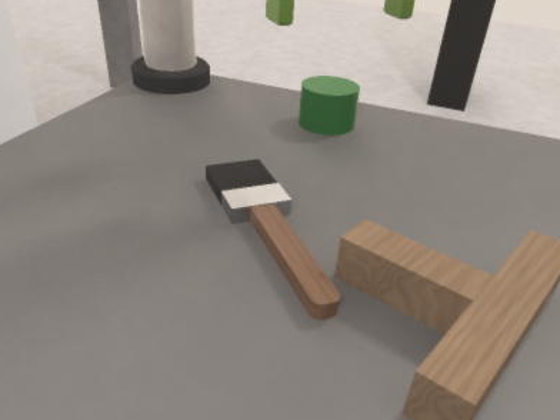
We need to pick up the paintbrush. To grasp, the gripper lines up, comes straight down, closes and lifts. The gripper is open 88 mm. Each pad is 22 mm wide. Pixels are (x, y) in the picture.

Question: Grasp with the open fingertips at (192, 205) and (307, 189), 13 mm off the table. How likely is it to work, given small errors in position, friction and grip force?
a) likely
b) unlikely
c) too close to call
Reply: c
